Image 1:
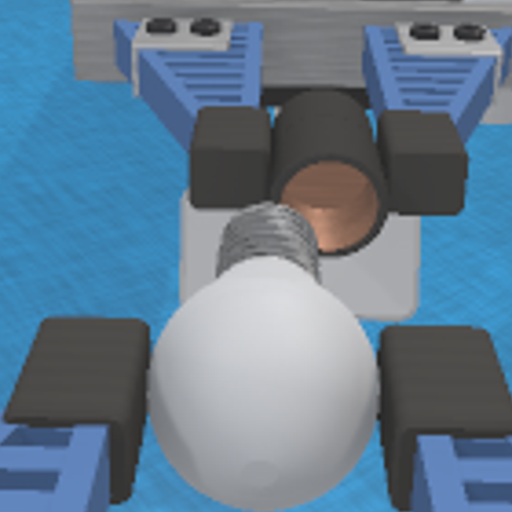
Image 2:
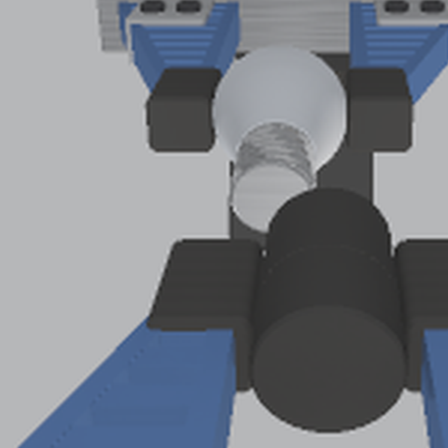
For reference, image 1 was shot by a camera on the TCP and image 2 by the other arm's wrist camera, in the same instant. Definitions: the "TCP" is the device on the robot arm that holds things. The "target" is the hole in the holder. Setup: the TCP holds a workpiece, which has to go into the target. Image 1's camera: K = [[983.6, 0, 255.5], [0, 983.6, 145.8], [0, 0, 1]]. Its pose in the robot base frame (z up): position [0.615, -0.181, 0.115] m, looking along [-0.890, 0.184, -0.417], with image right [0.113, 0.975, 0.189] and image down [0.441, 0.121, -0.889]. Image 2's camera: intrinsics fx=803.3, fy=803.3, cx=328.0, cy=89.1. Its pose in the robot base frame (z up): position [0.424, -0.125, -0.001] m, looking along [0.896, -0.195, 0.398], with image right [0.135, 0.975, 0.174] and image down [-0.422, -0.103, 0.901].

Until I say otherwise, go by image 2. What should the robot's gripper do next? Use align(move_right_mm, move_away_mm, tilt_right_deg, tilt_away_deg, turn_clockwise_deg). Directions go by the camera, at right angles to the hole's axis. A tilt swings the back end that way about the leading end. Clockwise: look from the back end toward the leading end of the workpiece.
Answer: align(7.7, -0.5, 1, 4, 0)

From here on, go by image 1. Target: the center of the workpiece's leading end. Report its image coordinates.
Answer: [268, 243]

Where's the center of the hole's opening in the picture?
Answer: [329, 206]

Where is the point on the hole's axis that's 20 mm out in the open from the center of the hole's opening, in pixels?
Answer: [337, 287]

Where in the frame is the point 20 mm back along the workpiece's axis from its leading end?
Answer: [264, 349]

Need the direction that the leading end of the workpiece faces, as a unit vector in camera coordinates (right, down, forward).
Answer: [0.03, -0.45, 0.89]

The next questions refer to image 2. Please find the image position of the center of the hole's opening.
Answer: [328, 240]

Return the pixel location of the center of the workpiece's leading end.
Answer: [272, 199]

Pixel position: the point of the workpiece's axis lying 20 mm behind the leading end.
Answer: [278, 129]

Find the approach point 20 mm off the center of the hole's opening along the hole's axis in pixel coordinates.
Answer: [328, 167]

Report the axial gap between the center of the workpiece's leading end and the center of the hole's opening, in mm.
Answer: 10.2 mm

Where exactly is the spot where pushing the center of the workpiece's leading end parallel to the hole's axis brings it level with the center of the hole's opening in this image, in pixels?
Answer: [267, 240]

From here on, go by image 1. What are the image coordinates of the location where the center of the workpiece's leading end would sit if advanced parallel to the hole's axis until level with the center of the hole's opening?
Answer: [269, 205]
